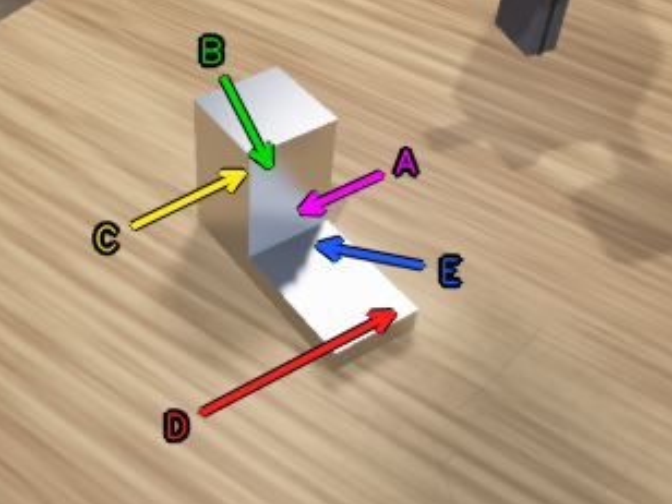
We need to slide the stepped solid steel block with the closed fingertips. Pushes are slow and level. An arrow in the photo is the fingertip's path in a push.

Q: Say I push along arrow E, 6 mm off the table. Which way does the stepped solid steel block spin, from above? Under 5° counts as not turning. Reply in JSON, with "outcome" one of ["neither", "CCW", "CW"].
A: {"outcome": "CW"}
